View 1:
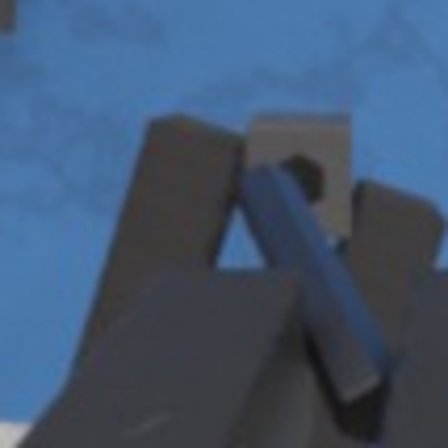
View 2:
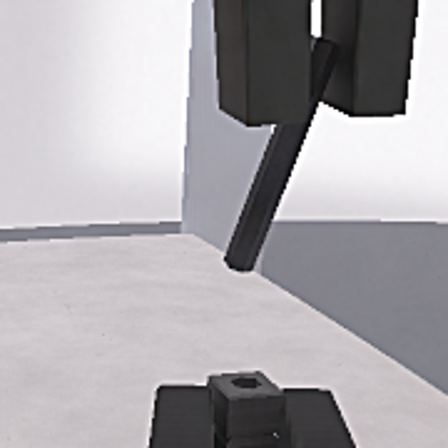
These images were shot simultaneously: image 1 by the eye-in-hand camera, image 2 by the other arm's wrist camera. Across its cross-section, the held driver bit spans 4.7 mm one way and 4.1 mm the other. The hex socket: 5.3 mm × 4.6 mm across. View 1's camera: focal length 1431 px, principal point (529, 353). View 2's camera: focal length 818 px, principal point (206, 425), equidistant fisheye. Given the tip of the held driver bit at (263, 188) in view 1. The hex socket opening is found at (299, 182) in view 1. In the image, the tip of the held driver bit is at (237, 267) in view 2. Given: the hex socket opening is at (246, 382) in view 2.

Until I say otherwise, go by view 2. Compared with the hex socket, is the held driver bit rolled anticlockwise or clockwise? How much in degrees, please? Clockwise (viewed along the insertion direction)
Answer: 0 degrees
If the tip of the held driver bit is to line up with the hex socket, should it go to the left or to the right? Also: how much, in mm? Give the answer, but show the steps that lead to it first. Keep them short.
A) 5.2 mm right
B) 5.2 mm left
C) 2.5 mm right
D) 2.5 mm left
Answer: Leading end at (237, 267), hex socket at (246, 382)
Gap along the axis ≈ 18.4 mm
Pushed straight in, it lands at (230, 380)
Its miss has a component of 15.6 px to the left
Scale that way ≈ 6.34 px/mm
Offset = 15.6 / 6.34 = 2.5 mm
Final answer: C
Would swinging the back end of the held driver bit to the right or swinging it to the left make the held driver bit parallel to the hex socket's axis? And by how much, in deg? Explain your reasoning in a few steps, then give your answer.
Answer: Leading end at (237, 267)
30 mm back along its center line: (309, 82)
If it were straight, that would be at (247, 67)
The difference has a component of 61.8 px to the right
At about 7.09 px/mm, that's 61.8 / 7.09 = 8.7 mm
Its back end leans asin(8.7 / 30) = 17° that way, so its leading end points to the left
Final answer: 17 degrees left
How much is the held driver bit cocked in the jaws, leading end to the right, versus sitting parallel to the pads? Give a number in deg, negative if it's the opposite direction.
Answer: -19
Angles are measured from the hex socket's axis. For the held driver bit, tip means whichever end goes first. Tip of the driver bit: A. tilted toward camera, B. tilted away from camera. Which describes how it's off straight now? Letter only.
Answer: B
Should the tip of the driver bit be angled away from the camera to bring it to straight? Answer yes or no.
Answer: no
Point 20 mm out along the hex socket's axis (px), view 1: (291, 209)
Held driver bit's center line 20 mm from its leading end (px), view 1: (317, 294)
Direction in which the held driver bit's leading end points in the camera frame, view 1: [-0.33, -0.44, 0.84]
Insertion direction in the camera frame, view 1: [-0.13, -0.22, 0.97]
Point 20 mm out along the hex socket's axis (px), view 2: (254, 258)
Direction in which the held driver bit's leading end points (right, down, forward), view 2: [-0.32, 0.79, 0.52]
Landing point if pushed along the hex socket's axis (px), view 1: (275, 166)
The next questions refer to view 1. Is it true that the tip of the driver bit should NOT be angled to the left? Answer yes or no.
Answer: yes
